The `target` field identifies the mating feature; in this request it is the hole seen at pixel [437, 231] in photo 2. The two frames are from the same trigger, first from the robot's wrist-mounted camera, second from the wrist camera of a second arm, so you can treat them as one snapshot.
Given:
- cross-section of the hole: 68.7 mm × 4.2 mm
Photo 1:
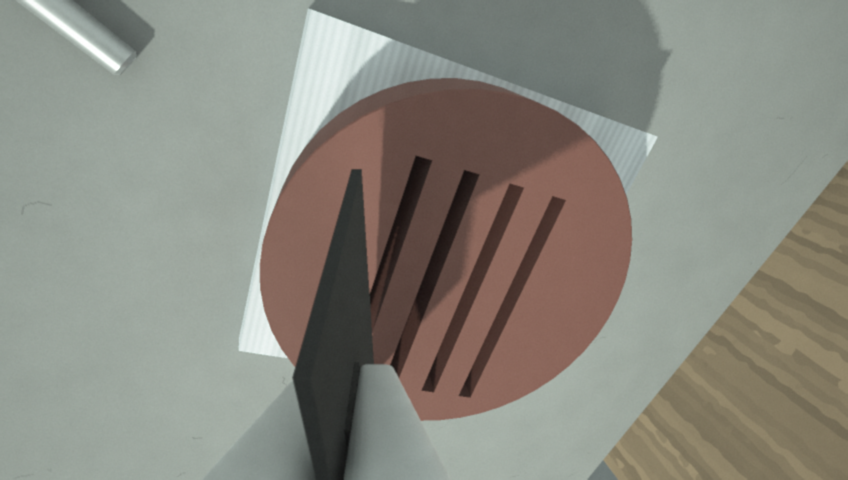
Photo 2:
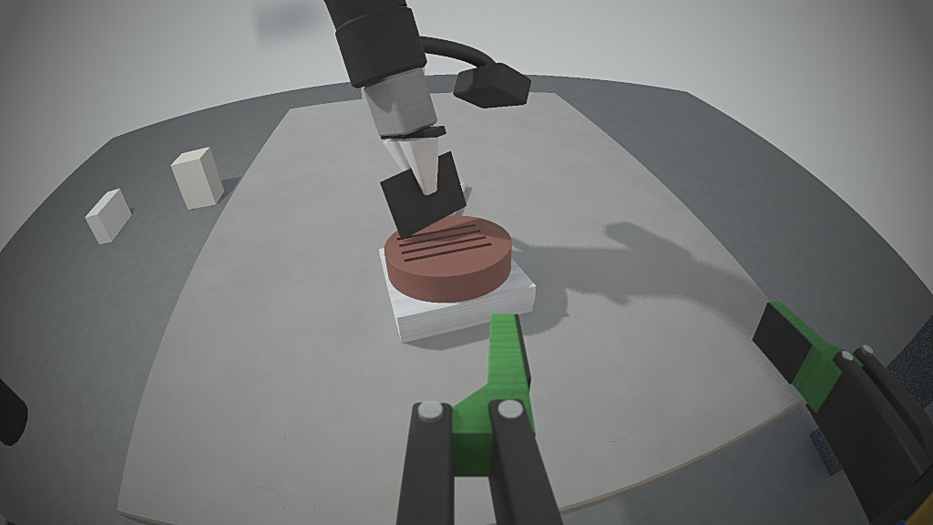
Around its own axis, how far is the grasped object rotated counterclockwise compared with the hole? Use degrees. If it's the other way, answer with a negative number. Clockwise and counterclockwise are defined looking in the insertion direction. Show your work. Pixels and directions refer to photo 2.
Across its leading end, its midline runs from [402, 239] to [465, 206]
Matched to the hole, that would run from [398, 236] to [470, 208]
So it's rolled about 18° counterclockwise
So: 18

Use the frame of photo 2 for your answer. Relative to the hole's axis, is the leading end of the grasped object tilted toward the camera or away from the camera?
toward

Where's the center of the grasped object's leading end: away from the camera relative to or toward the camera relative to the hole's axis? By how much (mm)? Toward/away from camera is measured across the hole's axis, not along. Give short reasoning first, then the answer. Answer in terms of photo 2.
Photo 2: leading end at [435, 222], hole at [437, 231]
Photo 1: leading end at [365, 291], hole at [382, 281]
Let g be the gap along the axis, d the offset away from photo 2's camera, and s the offset to the right in photo 2
s ≈ -0.9 mm
In photo 2 it looks 8.3 mm out along the axis: 0.9 g + 0.44 d = 8.3
In photo 1 it looks -4.4 mm across the axis (right is positive): -0.82 d + 0.57 s = -4.4
Solving: g = 6.9 mm, d = 4.7 mm
So: away, 4.7 mm

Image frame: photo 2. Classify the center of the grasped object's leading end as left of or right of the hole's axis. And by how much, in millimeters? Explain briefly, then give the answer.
Leading end at [435, 222], hole at [437, 231]
Gap along the axis ≈ 7.0 mm
Pushed straight in, it lands at [435, 229]
Its miss has a component of 1.1 px left
Scale that way ≈ 1.19 px/mm
Offset = 1.1 / 1.19 = 0.9 mm
So: left, 0.9 mm

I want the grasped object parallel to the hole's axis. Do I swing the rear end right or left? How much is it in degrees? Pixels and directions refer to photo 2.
right, 12 degrees

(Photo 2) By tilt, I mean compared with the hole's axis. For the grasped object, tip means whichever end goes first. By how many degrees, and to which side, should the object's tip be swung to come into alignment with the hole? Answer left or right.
12 degrees, left
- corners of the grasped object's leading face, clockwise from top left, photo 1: [352, 171], [362, 172], [374, 376], [367, 376]
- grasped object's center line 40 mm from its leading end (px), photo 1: [341, 449]
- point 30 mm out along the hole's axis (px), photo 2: [434, 198]
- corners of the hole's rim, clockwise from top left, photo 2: [396, 238], [475, 224], [476, 225], [397, 240]
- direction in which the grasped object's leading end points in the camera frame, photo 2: [0.26, 0.84, 0.48]
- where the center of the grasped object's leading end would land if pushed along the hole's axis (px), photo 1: [364, 277]

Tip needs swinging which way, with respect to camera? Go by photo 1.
Away from the camera.
